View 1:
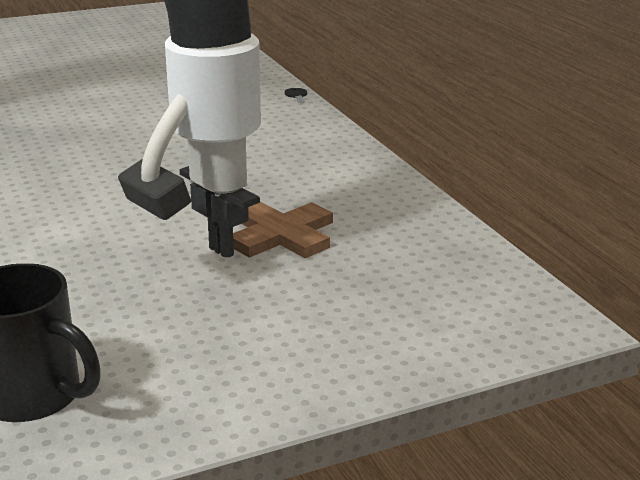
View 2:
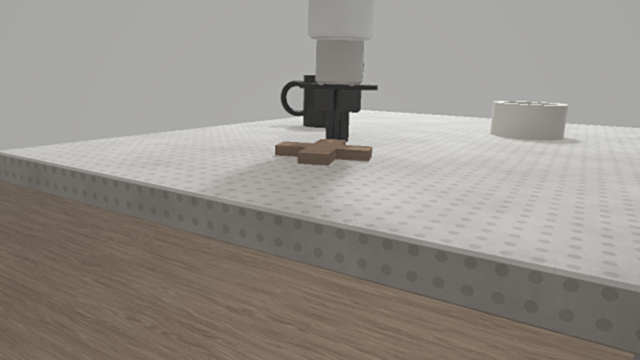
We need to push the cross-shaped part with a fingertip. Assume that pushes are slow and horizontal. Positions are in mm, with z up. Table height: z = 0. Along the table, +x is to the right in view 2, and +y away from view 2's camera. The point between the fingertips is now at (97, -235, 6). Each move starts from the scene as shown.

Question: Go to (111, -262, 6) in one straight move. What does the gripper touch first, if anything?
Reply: The cross-shaped part

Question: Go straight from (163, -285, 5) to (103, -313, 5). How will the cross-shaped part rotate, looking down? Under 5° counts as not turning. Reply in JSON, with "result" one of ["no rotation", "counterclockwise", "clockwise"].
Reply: {"result": "clockwise"}

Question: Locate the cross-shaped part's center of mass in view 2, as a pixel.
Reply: (324, 150)

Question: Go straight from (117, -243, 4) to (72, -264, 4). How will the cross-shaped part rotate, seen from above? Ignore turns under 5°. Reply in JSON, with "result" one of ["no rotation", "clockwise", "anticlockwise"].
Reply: {"result": "anticlockwise"}

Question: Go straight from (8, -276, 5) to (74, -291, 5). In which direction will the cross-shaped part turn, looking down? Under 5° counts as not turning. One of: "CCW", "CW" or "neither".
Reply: CW

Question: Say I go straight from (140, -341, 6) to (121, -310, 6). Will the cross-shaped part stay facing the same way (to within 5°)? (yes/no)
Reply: no

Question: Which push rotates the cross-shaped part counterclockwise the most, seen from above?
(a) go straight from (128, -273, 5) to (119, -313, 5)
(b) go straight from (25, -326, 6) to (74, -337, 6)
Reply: (b)

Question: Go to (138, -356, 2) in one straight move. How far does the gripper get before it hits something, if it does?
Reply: About 15 mm

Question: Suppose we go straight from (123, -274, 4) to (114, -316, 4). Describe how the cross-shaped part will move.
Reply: It slides, and turns clockwise by about 25° (seen from above).

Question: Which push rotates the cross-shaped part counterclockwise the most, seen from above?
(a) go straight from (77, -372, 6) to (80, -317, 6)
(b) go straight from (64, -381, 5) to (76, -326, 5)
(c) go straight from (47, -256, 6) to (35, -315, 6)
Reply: (c)

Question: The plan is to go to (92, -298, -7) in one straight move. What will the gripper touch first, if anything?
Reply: The cross-shaped part

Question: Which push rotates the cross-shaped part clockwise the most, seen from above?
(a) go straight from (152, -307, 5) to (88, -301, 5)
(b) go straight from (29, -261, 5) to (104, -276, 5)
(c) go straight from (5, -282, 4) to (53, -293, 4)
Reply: (b)
